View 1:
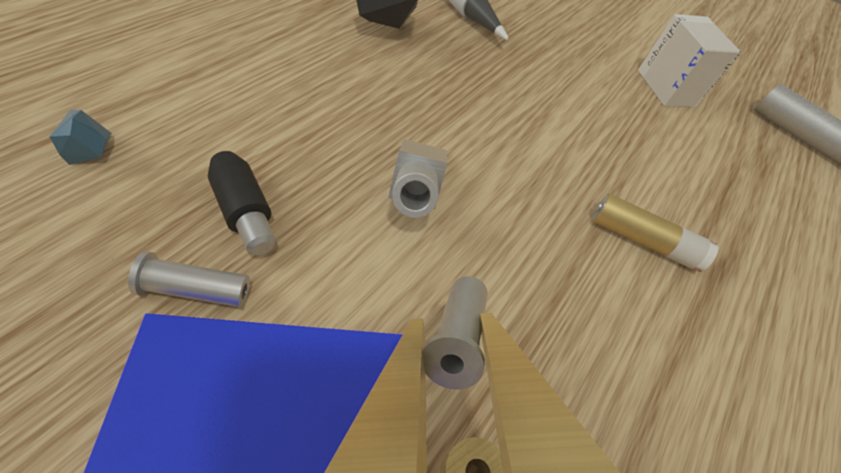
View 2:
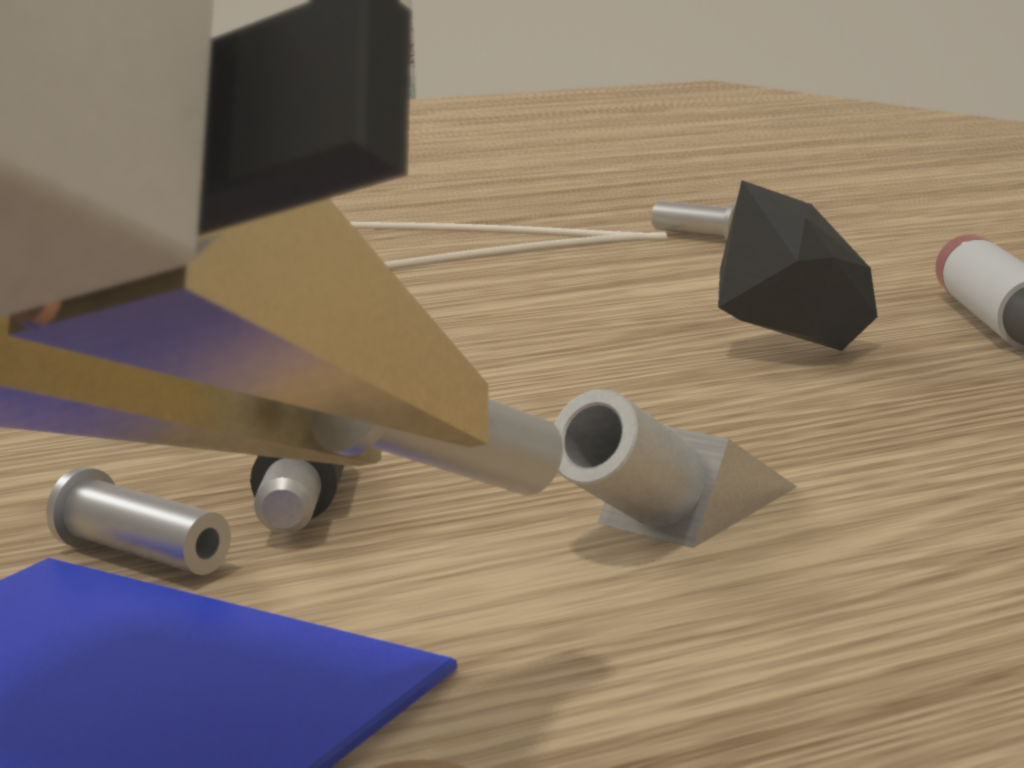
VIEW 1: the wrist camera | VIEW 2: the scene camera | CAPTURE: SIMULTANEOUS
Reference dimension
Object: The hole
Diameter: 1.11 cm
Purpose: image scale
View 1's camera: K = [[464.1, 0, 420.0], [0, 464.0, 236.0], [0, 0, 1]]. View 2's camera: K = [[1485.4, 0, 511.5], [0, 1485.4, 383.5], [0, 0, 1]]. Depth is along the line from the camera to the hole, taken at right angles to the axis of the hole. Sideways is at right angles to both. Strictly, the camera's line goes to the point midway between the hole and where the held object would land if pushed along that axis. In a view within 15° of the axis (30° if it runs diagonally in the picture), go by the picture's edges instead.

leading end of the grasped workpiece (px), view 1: [469, 292]
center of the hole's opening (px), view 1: [415, 195]
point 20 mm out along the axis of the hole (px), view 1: [412, 211]
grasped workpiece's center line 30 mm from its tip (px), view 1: [454, 355]
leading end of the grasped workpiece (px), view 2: [533, 456]
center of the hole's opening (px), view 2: [591, 435]
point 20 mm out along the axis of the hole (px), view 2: [529, 394]
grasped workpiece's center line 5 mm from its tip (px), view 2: [508, 448]
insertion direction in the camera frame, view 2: [0.53, 0.35, 0.77]
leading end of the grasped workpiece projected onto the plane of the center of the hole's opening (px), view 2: [672, 539]
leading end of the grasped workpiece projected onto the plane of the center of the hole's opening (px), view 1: [460, 243]
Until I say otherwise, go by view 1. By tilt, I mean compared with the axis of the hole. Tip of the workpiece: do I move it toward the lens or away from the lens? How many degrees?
Away from the lens, 3°
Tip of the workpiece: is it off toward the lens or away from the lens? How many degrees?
Toward the lens, 3°
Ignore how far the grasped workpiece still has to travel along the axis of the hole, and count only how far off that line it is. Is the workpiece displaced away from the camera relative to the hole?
Yes
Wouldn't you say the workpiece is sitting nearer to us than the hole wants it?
No
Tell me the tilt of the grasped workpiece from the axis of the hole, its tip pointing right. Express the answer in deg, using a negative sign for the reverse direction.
11
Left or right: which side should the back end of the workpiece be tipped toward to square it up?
Right
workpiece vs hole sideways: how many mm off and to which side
16.2 mm, right
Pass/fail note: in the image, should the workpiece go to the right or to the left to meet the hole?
To the left
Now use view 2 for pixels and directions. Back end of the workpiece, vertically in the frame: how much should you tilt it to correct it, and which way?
9°, up
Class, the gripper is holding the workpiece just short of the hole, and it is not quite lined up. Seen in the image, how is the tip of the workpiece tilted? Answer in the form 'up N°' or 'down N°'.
up 9°
